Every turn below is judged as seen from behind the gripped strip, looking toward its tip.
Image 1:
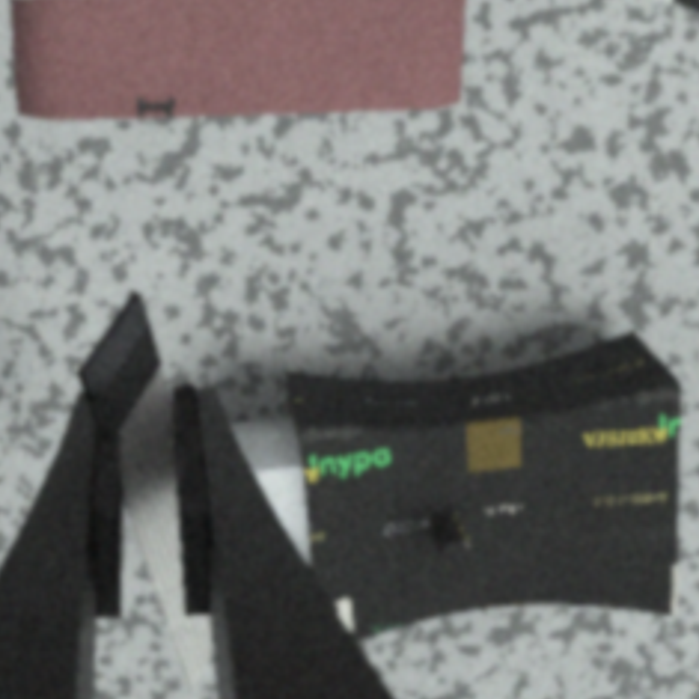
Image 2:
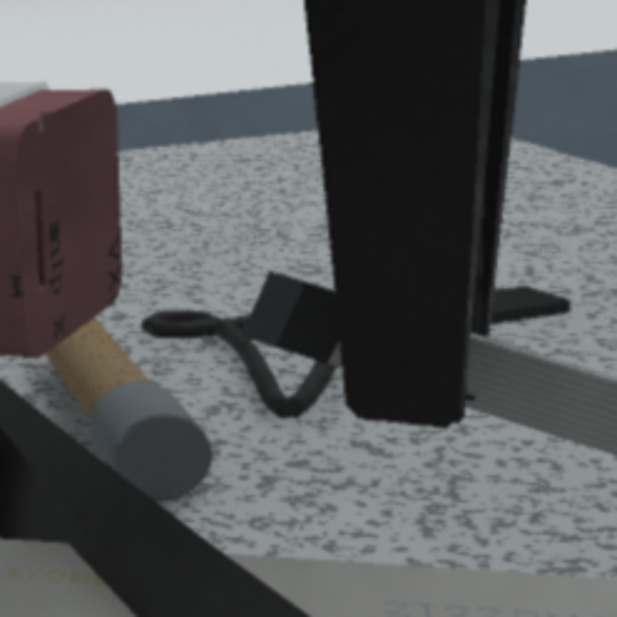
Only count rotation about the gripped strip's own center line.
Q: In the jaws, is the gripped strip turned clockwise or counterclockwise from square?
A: Counterclockwise
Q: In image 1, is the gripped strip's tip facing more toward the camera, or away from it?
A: Toward
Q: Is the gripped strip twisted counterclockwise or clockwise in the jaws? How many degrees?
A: 28° counterclockwise
